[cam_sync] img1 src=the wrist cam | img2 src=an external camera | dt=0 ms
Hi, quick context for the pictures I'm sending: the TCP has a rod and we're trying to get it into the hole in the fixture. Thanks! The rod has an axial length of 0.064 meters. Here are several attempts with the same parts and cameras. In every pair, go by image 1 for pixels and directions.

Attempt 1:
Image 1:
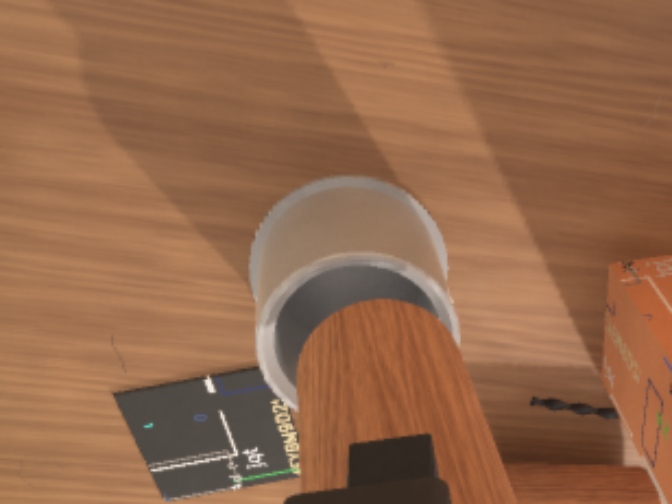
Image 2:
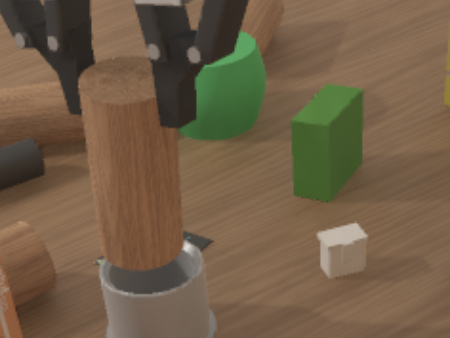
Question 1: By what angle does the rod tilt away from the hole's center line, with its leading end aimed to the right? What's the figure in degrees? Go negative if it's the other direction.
-1
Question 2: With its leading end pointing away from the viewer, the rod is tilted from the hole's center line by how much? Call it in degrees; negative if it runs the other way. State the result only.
5
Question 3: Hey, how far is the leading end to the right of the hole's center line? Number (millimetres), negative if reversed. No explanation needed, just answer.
3.1
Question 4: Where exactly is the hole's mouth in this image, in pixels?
(359,347)

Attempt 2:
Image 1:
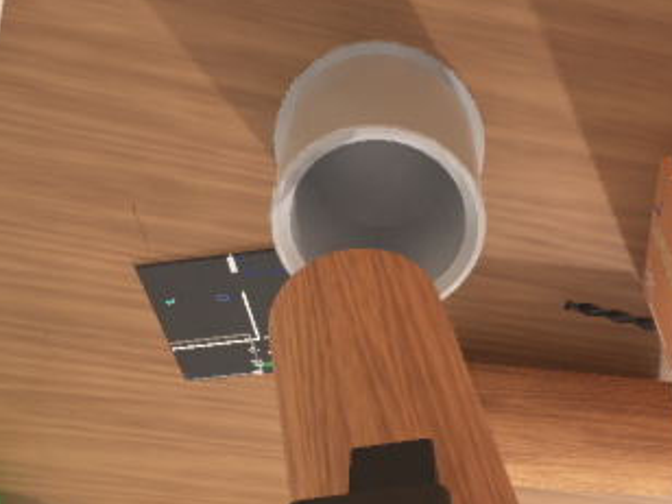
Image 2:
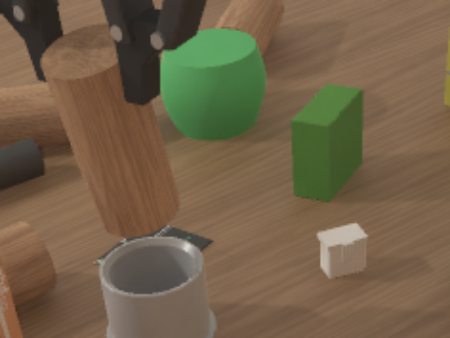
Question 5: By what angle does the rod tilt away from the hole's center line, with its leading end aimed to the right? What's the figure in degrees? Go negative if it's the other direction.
-10
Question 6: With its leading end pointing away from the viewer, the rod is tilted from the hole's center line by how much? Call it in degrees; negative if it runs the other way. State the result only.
1
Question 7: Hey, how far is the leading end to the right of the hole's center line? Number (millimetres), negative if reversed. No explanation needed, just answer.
-3.2
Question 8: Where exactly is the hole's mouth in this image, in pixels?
(378,231)

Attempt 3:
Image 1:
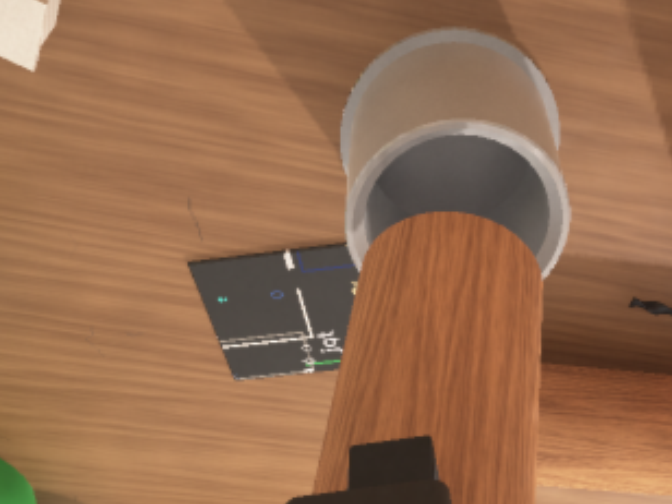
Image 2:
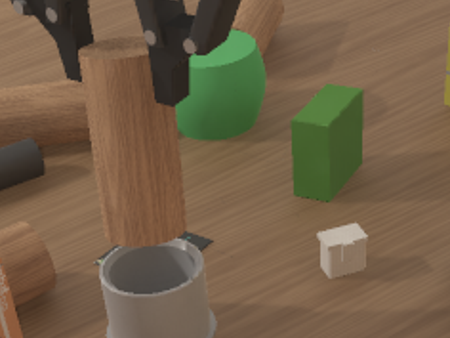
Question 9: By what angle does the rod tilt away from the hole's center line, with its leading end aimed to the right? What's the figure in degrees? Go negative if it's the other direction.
8
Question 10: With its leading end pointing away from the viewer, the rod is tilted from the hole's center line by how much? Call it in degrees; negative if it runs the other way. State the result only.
-5
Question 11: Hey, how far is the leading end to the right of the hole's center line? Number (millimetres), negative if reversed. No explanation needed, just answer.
-1.9
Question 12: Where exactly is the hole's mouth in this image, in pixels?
(457,230)

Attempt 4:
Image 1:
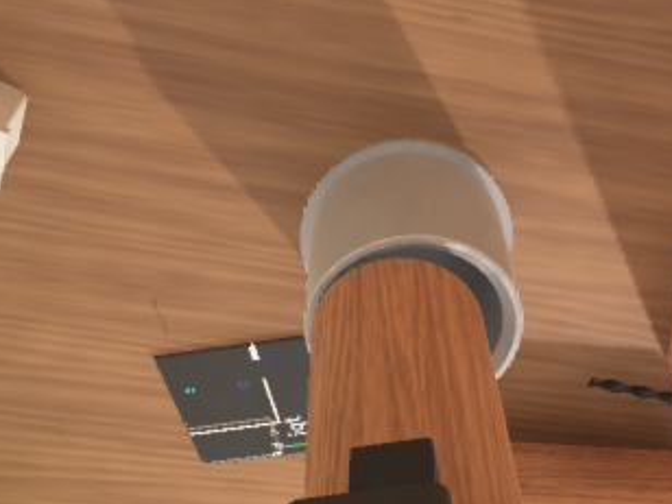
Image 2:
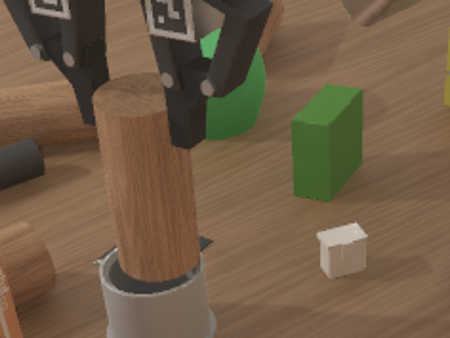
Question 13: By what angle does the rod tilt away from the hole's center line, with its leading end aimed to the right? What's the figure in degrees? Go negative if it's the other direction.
-1
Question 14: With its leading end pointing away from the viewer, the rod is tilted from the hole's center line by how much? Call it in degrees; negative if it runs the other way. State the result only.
2
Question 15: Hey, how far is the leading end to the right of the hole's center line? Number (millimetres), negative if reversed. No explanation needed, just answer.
-2.9
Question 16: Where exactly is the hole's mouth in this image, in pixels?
(414,333)

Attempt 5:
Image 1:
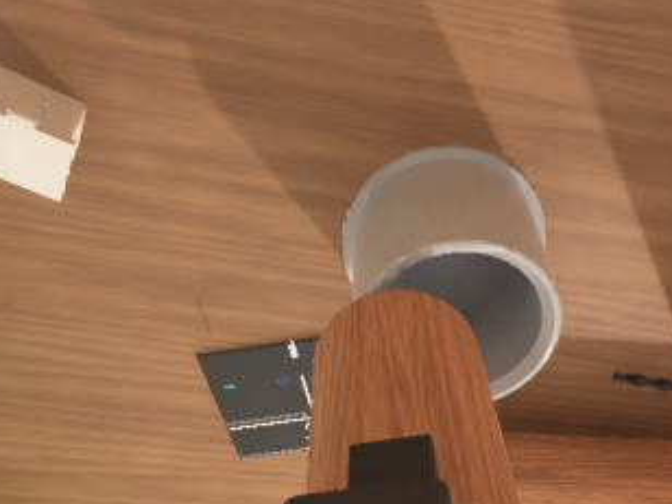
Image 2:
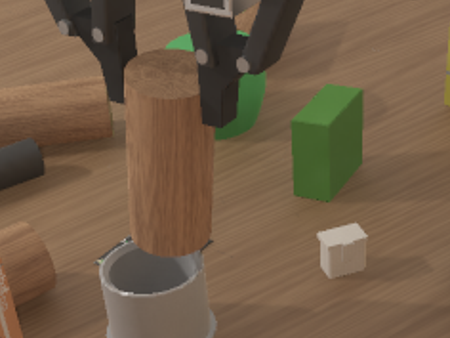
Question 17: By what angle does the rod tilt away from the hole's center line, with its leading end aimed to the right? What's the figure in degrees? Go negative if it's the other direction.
-1
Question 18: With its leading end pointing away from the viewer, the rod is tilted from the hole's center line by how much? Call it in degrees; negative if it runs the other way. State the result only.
10
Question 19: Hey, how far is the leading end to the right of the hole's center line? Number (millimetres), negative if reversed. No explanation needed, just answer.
-11.8
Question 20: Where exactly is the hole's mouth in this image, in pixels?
(458,333)

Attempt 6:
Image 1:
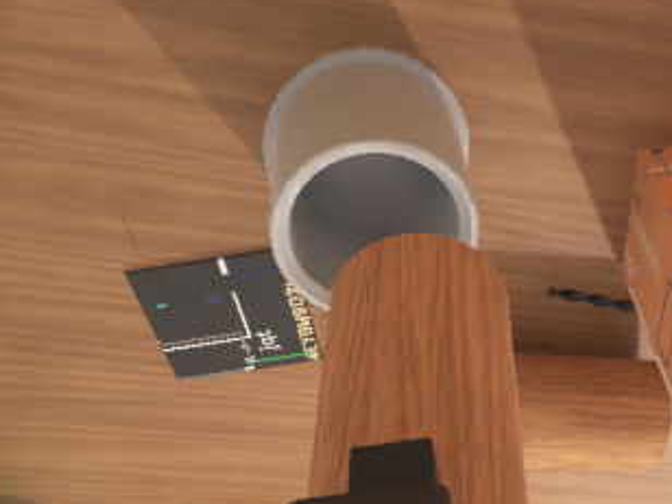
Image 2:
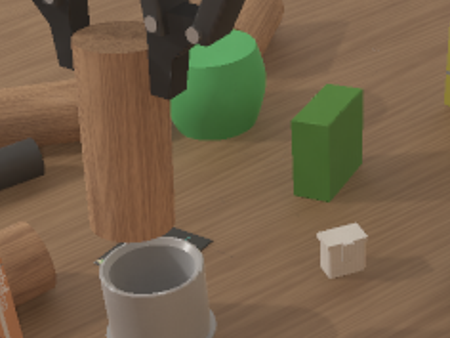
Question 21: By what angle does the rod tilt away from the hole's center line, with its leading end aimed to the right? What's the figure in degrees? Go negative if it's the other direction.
5
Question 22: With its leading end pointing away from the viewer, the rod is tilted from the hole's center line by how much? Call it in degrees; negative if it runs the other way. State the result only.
1
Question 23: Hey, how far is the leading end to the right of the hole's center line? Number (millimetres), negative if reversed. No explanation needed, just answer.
6.2
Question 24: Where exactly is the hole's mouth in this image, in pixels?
(375,239)
